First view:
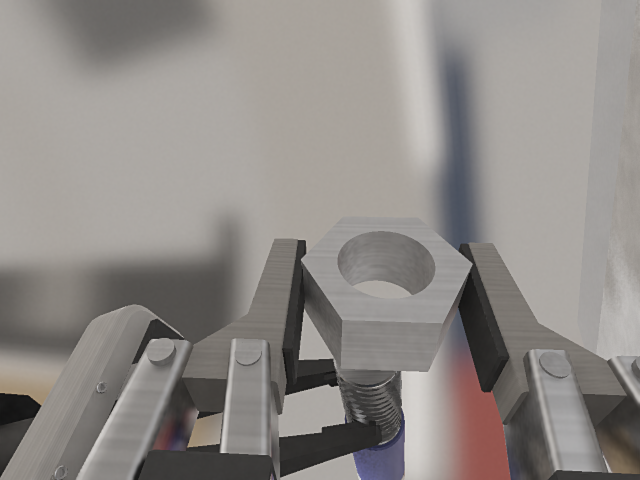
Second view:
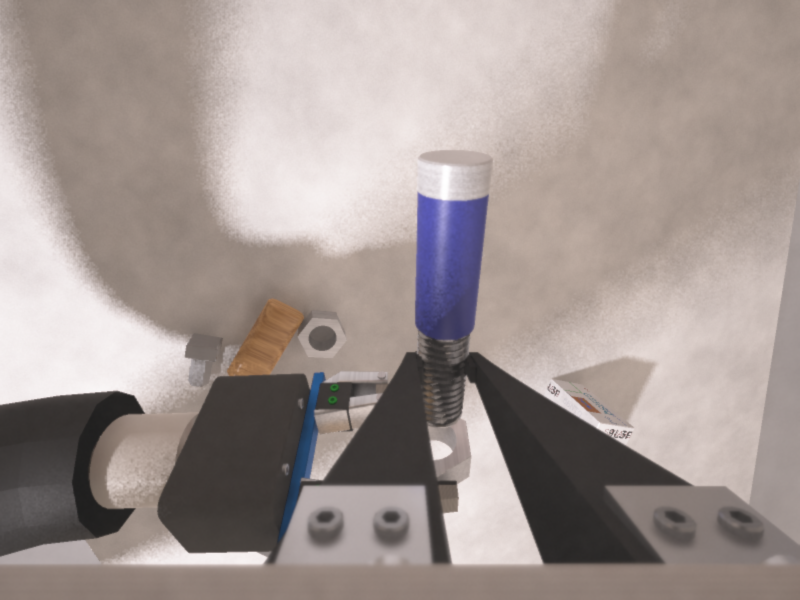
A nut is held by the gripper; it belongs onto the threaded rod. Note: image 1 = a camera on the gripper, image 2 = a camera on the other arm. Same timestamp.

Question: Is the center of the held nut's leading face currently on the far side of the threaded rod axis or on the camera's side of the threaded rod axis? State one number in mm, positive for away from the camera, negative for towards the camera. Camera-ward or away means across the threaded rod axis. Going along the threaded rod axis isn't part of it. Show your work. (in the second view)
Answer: The second view: leading end at (433,438), threaded rod at (438,411)
The first view: leading end at (379,311), threaded rod at (366,354)
Let g be the gap along the axis, d the offset away from the second view's camera, and s the offset to the right in the second view
s ≈ -1.6 mm
In the second view it looks 12.2 mm out along the axis: 0.71 g - 0.71 d = 12.2
In the first view it looks 4.4 mm across the axis (right is positive): 1.0 d - 0.05 s = 4.4
Solving: g = 21.5 mm, d = 4.3 mm
Answer: +4.3

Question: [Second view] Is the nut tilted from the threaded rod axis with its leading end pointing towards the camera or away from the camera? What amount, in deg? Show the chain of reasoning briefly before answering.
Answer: Leading end at (433,438)
10 mm back along its center line: (433,451)
If it were straight, that would be at (432,453)
The difference has a component of 2.3 px away from the camera
At about 1.74 px/mm, that's 2.3 / 1.74 = 1.3 mm
Its back end leans asin(1.3 / 10) = 7° that way, so its leading end points towards the camera
Answer: 7° towards

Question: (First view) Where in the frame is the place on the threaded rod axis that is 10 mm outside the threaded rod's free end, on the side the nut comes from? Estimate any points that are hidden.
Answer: (363,335)

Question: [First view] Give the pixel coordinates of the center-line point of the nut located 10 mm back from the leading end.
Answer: (382,283)

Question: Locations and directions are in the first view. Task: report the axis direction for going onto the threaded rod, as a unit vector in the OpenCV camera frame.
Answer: [0.15, 0.72, 0.67]

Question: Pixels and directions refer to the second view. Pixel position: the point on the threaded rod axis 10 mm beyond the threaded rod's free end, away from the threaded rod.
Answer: (437,428)

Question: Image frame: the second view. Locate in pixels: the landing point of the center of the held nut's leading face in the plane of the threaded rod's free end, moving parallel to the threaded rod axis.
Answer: (435,403)

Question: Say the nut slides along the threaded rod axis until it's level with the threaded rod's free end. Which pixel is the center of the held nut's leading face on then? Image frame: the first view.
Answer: (382,357)
